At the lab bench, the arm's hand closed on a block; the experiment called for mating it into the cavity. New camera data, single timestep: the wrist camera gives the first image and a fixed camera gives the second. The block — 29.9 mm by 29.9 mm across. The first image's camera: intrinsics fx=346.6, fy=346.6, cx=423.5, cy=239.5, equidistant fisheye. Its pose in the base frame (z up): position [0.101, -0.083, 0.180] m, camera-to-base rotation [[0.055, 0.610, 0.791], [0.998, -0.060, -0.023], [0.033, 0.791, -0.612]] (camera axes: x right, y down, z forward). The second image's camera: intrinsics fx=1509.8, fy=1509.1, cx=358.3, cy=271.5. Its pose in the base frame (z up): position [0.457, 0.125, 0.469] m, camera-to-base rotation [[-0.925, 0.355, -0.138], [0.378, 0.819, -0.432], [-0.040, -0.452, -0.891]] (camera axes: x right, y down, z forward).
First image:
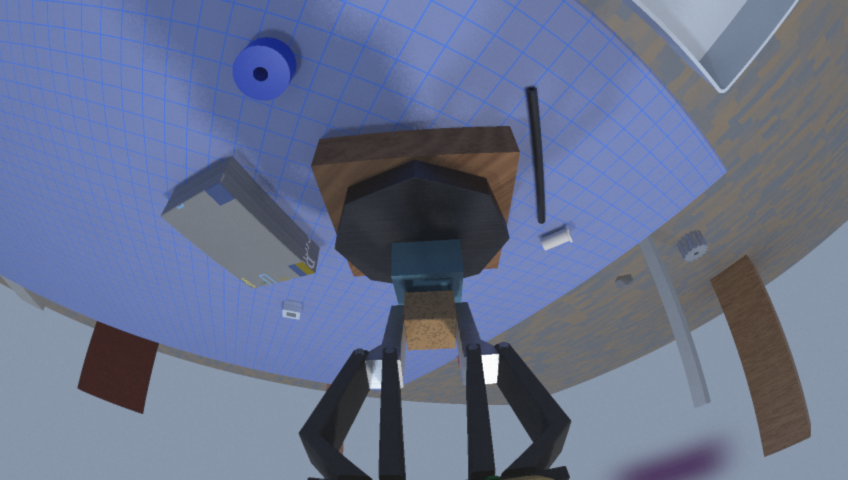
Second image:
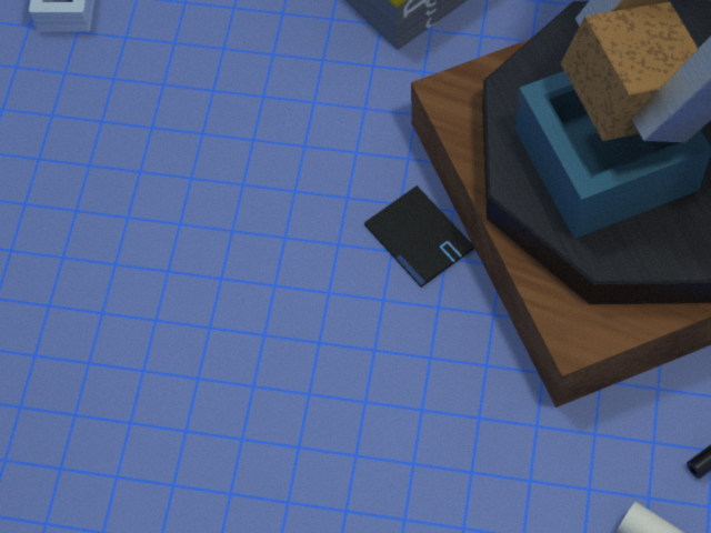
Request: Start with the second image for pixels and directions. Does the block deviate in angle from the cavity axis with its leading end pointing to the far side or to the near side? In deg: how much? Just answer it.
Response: Near side, 9°
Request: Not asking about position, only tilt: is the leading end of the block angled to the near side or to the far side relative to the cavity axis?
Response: Near side
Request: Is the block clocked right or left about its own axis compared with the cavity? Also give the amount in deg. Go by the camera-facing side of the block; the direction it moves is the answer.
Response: Left, 1°
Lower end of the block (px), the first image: (429, 307)
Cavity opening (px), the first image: (428, 291)
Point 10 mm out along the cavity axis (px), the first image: (429, 305)
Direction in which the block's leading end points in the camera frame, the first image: [-0.02, -0.60, 0.80]
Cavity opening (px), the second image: (614, 117)
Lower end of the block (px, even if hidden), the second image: (623, 94)
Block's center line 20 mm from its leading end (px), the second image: (647, 52)
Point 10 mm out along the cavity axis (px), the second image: (618, 100)
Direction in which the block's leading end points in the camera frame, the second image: [-0.21, 0.53, 0.82]
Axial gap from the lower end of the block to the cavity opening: 0.0123 m
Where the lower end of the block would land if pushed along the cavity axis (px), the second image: (618, 116)
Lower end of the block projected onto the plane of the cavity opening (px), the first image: (428, 290)
